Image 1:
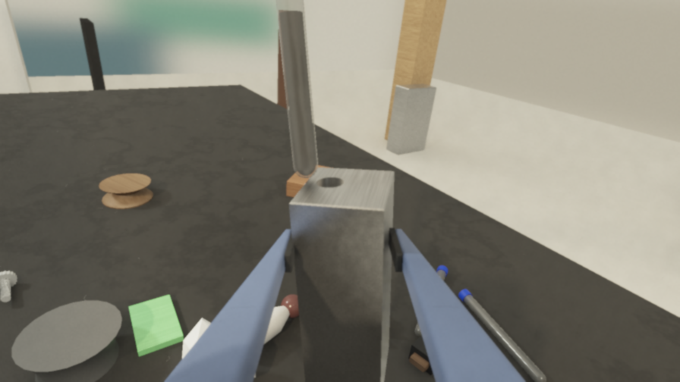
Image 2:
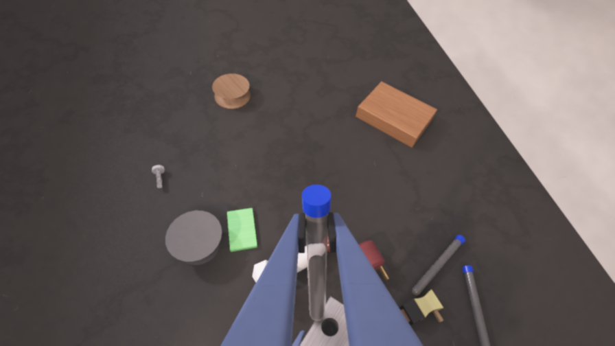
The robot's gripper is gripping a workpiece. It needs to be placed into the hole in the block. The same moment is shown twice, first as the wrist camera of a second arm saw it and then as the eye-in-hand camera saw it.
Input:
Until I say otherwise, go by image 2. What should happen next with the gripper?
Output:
Tilt the workpiece's rear end 8° toward the viewer, pivoting on its leading end. Shift the workpiece 0.0067 m to the right and 0.0051 m toward the viewer. Then guide it straight in.

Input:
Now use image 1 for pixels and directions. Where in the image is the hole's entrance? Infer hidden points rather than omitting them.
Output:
(330, 182)

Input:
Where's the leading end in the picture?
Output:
(306, 177)

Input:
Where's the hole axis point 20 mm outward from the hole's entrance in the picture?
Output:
(327, 123)

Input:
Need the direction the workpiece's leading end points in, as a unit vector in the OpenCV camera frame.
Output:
[0.07, 0.96, 0.27]

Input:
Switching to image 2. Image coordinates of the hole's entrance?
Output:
(329, 326)

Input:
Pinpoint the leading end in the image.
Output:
(317, 315)

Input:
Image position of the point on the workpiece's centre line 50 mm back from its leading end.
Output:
(317, 264)

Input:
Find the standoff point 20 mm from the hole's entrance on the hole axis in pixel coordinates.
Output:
(330, 315)

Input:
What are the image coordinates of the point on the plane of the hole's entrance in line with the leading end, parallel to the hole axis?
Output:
(317, 316)

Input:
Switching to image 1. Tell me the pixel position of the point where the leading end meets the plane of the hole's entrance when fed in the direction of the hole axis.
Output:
(307, 180)

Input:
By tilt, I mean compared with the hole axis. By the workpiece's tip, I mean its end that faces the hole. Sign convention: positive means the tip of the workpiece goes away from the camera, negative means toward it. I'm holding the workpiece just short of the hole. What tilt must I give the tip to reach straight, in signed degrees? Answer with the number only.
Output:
8

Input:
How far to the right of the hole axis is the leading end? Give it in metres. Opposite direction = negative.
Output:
-0.0078

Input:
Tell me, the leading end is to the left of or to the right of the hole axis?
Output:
Left
